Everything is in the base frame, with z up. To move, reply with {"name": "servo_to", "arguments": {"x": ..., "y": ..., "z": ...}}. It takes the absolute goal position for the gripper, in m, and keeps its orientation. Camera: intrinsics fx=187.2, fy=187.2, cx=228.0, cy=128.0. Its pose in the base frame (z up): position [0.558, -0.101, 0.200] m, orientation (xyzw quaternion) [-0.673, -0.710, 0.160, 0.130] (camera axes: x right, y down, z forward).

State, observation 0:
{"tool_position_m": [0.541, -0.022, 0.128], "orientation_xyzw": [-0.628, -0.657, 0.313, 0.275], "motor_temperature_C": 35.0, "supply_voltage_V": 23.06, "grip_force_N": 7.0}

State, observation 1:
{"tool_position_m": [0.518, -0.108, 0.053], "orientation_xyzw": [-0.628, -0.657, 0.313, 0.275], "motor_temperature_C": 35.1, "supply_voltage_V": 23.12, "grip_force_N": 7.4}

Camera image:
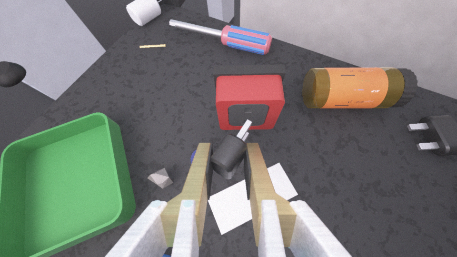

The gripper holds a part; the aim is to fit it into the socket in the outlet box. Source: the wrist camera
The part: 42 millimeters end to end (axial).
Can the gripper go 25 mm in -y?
{"name": "servo_to", "arguments": {"x": 0.518, "y": -0.133, "z": 0.053}}

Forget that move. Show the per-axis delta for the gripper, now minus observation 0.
[-0.023, -0.086, -0.075]
